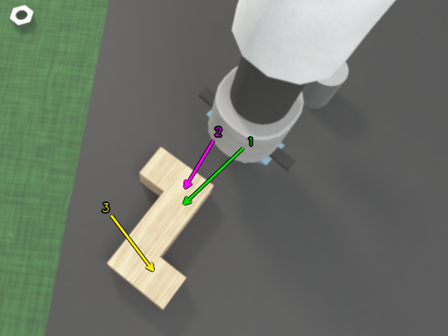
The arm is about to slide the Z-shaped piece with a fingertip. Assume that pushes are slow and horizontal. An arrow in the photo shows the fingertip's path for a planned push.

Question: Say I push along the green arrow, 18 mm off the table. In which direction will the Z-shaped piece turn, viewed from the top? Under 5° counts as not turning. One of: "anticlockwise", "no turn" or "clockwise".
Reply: no turn
